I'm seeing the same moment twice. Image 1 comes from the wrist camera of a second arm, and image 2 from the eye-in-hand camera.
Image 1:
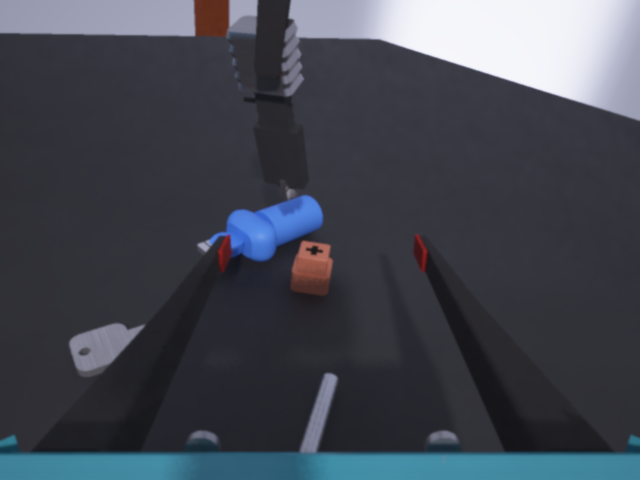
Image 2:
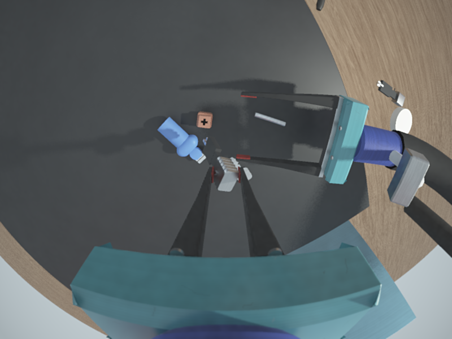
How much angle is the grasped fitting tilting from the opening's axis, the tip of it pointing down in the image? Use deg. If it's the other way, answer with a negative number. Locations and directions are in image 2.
-10
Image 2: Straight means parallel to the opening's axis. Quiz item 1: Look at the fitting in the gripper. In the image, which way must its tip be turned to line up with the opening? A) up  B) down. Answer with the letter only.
B
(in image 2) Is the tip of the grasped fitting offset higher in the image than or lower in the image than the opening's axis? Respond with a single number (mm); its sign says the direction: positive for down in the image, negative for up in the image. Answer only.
13.6
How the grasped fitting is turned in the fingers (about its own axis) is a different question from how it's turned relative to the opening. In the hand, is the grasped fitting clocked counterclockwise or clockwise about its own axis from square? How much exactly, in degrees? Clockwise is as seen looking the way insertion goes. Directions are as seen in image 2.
24° clockwise
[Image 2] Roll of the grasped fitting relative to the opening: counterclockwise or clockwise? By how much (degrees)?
13° clockwise
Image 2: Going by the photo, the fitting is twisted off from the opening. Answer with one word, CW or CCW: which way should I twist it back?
CCW
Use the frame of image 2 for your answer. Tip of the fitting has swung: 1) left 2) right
1
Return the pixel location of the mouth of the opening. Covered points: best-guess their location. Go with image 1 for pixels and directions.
[314, 250]
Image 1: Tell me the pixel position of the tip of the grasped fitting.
[289, 195]
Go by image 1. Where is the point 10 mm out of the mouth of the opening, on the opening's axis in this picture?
[316, 231]
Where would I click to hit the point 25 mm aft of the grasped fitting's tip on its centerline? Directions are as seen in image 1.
[281, 146]
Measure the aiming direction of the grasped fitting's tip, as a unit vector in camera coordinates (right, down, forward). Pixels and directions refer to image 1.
[0.07, 0.67, 0.74]
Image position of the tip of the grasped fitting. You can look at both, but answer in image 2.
[206, 140]
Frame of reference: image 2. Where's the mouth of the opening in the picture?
[204, 122]
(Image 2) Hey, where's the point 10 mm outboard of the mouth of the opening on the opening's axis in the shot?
[203, 123]
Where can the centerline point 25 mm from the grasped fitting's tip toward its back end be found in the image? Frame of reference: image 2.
[212, 152]
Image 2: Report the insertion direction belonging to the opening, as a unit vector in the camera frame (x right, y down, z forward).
[-0.07, -0.43, 0.90]
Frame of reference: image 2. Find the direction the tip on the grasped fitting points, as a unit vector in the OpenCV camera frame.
[-0.32, -0.56, 0.76]
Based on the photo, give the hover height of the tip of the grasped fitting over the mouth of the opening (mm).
28.5
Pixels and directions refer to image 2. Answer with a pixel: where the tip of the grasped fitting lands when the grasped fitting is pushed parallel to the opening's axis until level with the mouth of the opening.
[206, 133]
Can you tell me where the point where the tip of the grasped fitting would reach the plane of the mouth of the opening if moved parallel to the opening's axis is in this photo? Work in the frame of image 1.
[284, 251]
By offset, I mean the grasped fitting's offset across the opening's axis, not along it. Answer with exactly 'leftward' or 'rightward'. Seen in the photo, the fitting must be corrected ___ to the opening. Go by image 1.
rightward
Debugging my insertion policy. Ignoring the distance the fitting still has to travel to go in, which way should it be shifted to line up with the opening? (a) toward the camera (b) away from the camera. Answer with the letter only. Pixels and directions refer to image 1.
b
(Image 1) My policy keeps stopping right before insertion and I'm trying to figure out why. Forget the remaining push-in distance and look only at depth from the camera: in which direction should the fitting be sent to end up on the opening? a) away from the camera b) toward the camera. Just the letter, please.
a
